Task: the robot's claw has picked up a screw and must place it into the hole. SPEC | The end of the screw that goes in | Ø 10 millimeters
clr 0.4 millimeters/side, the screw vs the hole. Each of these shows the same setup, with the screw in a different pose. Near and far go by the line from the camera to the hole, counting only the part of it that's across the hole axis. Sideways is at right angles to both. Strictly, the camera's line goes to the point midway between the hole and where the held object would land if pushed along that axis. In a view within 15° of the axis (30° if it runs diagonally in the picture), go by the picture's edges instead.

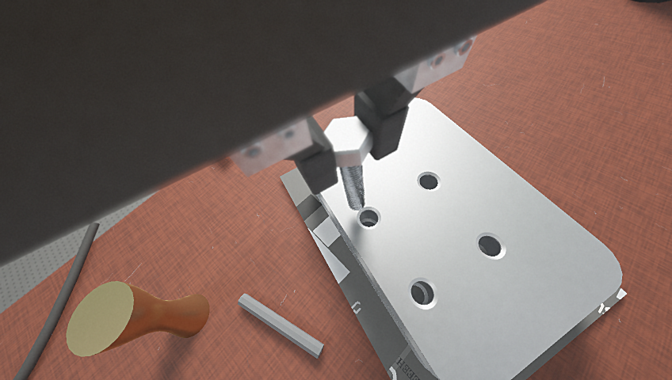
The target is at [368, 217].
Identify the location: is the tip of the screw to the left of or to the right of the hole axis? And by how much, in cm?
left, 0.68 cm

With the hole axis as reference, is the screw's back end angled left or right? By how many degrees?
left, 2°
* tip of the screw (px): [356, 202]
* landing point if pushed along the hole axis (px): [357, 208]

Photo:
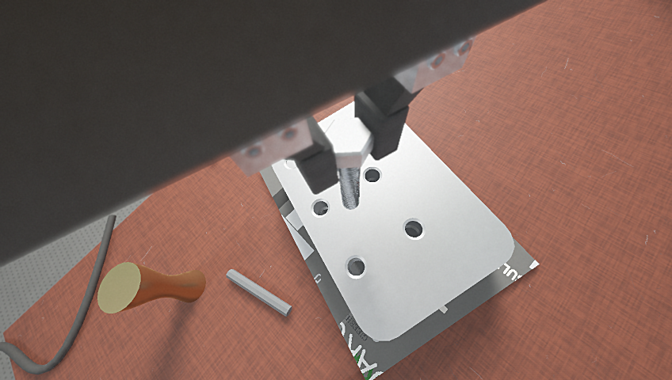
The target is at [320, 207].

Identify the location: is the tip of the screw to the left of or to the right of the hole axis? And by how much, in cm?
right, 1.83 cm

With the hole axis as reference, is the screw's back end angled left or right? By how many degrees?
right, 6°
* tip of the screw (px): [350, 201]
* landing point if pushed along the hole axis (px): [355, 215]

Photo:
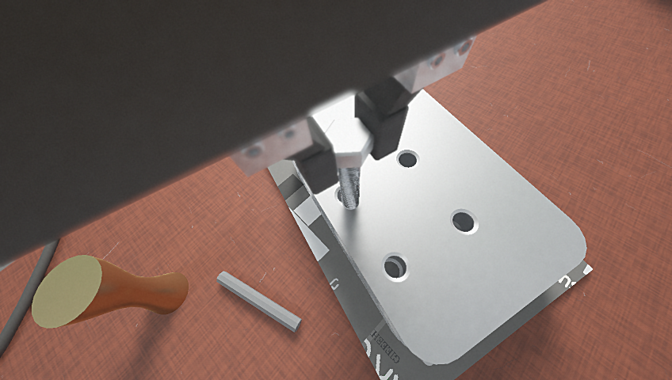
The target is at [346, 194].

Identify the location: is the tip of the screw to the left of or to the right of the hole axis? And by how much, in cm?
right, 0.21 cm

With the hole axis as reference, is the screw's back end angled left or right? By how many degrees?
0°
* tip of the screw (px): [350, 201]
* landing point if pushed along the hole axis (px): [350, 201]

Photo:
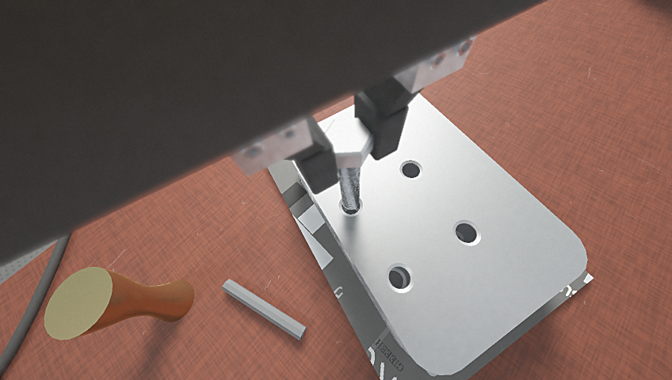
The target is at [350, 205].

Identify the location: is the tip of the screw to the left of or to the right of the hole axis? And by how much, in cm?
0.00 cm

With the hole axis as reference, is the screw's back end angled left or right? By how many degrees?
0°
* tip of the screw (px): [350, 201]
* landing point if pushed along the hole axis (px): [350, 205]

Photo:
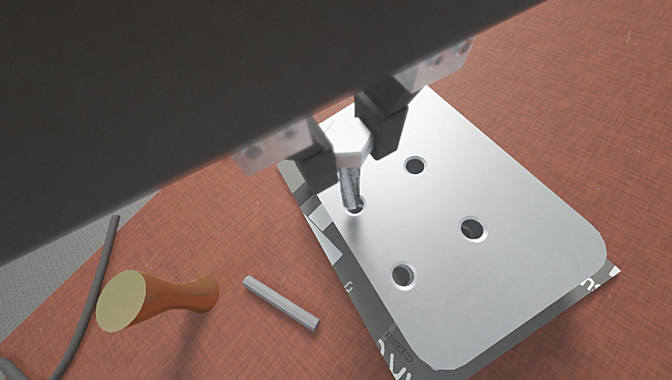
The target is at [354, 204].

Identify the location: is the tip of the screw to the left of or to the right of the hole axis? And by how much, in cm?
left, 0.15 cm

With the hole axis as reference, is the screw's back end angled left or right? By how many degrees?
right, 7°
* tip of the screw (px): [350, 201]
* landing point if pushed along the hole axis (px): [352, 206]

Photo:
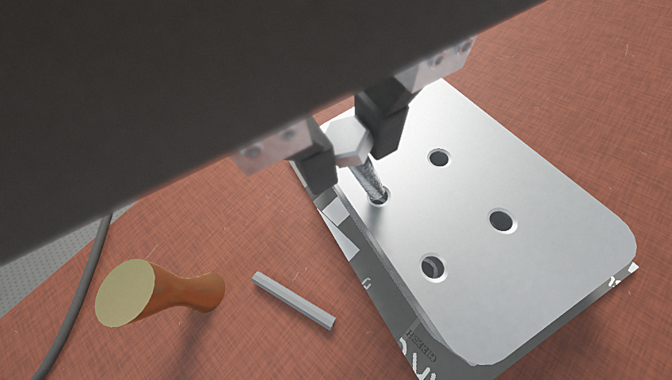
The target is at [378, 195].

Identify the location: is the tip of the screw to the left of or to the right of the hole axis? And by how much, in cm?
left, 0.16 cm

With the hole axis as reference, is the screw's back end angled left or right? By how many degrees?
left, 12°
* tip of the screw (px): [376, 191]
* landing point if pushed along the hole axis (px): [375, 194]
